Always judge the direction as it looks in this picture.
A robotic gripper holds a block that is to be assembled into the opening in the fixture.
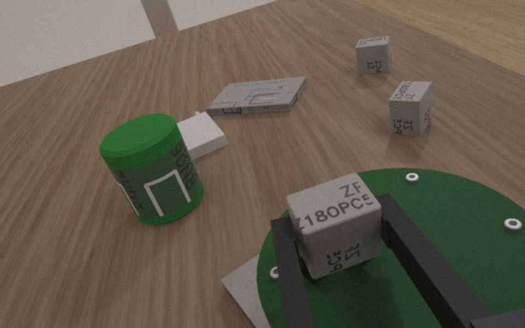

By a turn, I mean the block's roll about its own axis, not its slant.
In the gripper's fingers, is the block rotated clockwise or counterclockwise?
counterclockwise
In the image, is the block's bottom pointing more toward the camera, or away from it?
away
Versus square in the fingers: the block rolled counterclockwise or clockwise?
counterclockwise
